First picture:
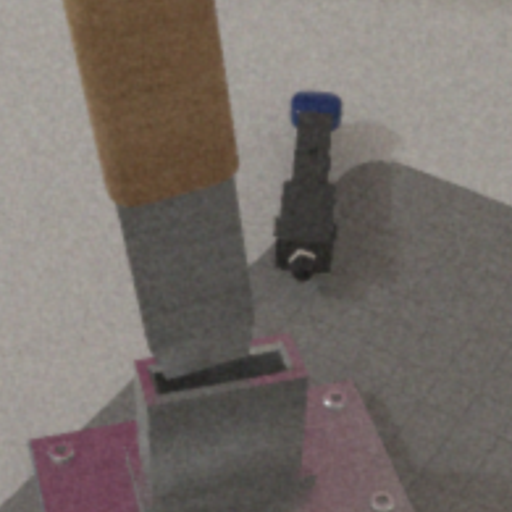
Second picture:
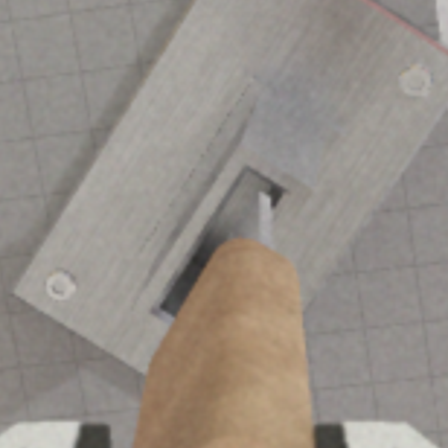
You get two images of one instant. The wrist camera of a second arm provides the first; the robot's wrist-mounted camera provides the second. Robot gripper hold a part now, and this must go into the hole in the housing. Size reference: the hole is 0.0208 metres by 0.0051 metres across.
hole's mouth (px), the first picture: (220,368)
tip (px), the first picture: (207,366)
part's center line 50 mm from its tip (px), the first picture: (157,96)
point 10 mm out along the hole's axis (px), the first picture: (221,321)
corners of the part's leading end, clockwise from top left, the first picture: (165,377), (247,352), (249,355), (166,380)
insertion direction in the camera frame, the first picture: [0.04, 0.75, 0.66]
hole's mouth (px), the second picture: (219,253)
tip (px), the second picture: (228,242)
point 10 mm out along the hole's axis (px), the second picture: (210,281)
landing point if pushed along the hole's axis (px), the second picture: (229,239)
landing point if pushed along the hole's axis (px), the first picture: (207,370)
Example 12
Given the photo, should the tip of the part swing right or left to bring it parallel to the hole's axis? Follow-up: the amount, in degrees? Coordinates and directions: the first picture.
left, 7 degrees
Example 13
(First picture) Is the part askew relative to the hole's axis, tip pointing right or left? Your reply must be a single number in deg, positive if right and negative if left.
+7
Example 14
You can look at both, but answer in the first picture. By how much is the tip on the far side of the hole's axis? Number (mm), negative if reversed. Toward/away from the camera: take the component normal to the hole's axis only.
-1
